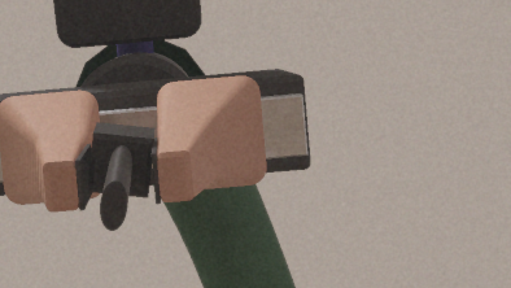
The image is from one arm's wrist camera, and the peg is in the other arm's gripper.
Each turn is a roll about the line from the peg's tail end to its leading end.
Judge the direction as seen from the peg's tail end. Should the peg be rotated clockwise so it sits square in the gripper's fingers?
Yes

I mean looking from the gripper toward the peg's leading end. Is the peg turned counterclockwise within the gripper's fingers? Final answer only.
Yes

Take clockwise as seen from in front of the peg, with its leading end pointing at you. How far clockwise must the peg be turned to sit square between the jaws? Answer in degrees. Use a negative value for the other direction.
-11

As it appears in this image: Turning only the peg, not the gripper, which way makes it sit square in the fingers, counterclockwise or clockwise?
Counterclockwise
